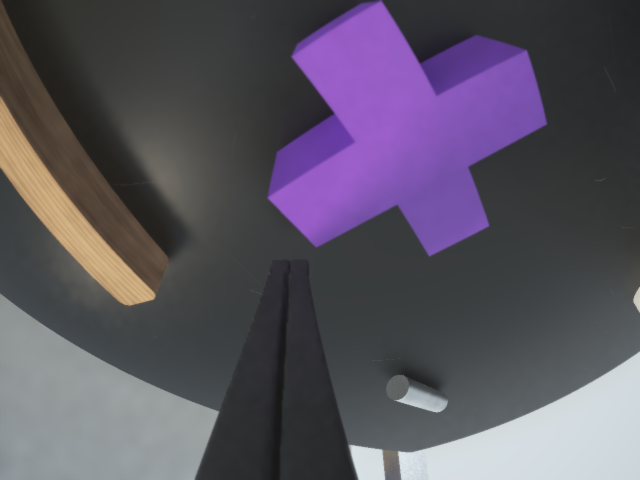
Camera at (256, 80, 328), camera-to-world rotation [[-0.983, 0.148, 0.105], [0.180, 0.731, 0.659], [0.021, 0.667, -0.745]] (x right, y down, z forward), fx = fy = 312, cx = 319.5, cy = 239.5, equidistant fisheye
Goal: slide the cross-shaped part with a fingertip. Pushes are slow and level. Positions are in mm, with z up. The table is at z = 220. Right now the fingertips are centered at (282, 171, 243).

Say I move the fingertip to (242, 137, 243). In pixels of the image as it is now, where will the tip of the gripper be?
(389, 188)

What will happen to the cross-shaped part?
It slides along with almost no turn.

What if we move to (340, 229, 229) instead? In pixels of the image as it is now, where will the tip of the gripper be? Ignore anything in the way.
(224, 330)

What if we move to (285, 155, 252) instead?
(272, 265)

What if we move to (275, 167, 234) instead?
(306, 249)

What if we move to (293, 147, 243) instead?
(248, 235)

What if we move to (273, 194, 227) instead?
(323, 278)

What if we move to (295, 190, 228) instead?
(277, 280)
